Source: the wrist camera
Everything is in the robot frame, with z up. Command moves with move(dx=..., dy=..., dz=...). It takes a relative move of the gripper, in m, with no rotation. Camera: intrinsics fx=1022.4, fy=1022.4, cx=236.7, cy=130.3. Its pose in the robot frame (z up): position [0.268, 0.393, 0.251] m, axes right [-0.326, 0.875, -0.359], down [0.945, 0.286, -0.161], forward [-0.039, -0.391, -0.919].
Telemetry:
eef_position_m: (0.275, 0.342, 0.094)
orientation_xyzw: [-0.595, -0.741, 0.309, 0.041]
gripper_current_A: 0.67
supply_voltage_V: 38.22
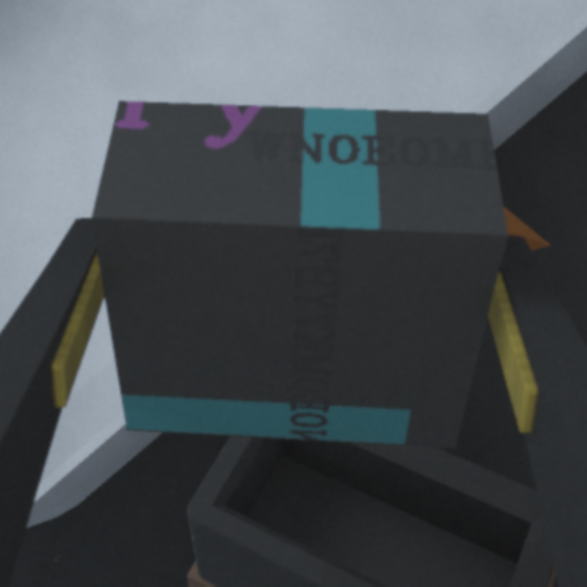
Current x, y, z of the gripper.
(0.275, 0.342, 0.094)
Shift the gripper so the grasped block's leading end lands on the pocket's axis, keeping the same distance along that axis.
move(dx=-0.003, dy=0.016, dz=-0.003)
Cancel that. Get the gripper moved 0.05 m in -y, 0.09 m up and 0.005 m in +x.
move(dx=0.005, dy=-0.050, dz=0.090)
